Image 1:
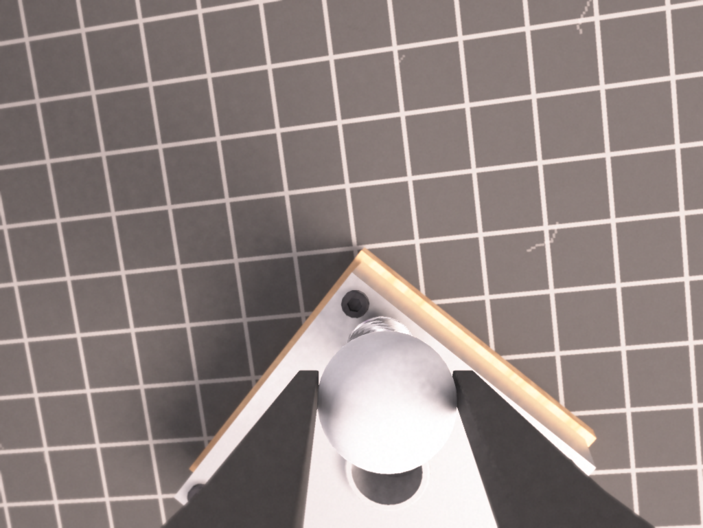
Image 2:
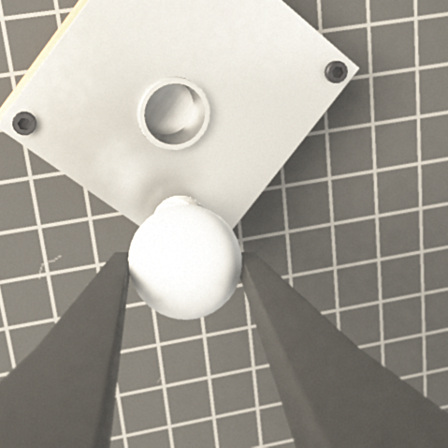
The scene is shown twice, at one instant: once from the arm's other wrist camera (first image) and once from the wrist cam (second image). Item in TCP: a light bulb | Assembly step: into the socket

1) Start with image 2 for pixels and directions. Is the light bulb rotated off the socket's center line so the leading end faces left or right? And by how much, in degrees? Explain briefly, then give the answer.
Leading end at (180, 222)
30 mm back along its center line: (184, 254)
If it were straight, that would be at (202, 258)
The difference has a component of 17.7 px left
At about 3.89 px/mm, that's 17.7 / 3.89 = 4.6 mm
Its tail end leans asin(4.6 / 30) = 9° that way, so its leading end points right
Answer: 9° right

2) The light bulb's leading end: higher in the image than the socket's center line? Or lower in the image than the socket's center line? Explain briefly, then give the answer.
Leading end at (180, 222), socket at (174, 114)
Gap along the axis ≈ 2.4 mm
Pushed straight in, it lands at (178, 219)
Its miss has a component of 105.3 px toward the bottom of the picture
Scale that way ≈ 3.3 px/mm
Offset = 105.3 / 3.3 = 31.9 mm
Answer: lower

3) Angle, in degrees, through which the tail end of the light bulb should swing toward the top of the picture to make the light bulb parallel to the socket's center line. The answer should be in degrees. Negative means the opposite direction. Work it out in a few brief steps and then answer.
Leading end at (180, 222)
30 mm back along its center line: (184, 254)
If it were straight, that would be at (202, 258)
The difference has a component of 4.1 px toward the top of the picture
At about 3.75 px/mm, that's 4.1 / 3.75 = 1.1 mm
Its tail end leans asin(1.1 / 30) = 2° that way, so its leading end points toward the bottom of the picture
Answer: -2

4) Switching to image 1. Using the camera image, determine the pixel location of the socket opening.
(386, 471)

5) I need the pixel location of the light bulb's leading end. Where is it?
(380, 349)

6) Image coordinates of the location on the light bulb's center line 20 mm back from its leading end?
(384, 376)

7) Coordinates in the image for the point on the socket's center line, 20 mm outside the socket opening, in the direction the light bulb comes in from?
(376, 507)

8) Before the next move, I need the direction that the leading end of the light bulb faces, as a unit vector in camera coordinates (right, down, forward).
[0.00, -0.19, 0.98]

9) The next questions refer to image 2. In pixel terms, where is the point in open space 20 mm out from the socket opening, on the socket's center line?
(188, 125)

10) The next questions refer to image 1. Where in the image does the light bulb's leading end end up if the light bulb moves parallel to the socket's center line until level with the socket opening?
(382, 346)
